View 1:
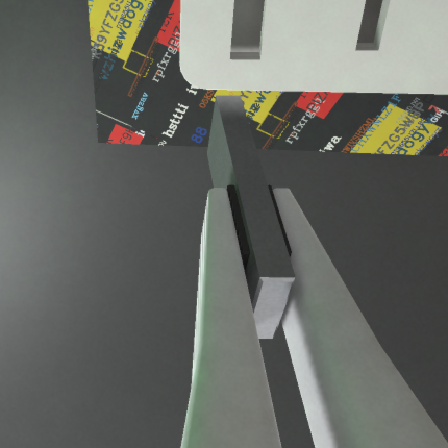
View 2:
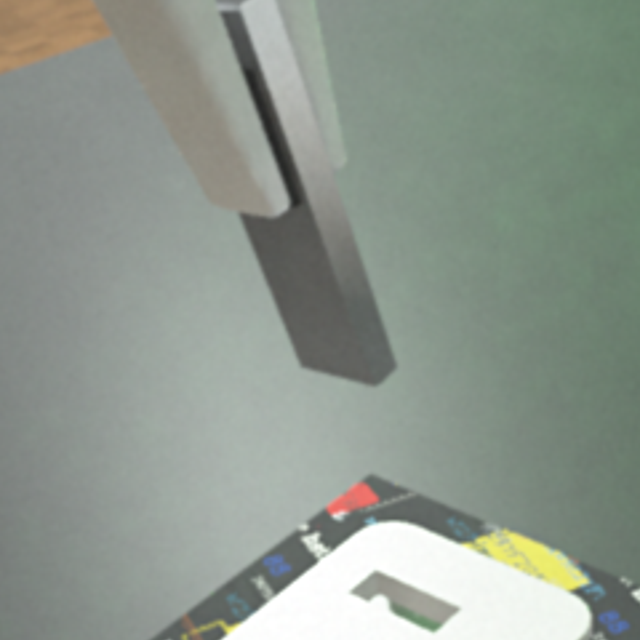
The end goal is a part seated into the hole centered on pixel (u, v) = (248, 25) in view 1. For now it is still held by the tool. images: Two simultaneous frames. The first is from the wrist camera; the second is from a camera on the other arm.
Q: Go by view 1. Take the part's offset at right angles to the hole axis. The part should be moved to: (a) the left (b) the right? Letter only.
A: b

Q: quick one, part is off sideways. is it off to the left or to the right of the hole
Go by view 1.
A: to the left

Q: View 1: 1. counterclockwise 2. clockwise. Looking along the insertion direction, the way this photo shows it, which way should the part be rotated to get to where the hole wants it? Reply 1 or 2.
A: 1

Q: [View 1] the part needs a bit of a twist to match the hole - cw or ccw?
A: ccw

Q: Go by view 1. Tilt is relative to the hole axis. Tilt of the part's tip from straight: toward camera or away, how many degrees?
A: Toward, 10°

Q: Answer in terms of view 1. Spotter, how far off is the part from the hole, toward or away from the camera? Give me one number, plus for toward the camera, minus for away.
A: -12.7 mm

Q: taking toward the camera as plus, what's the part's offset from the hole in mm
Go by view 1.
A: -12.7 mm

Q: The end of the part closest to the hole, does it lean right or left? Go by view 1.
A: It leans left.

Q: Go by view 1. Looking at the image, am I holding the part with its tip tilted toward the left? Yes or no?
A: Yes

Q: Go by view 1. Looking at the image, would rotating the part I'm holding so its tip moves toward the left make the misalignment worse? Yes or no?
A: Yes
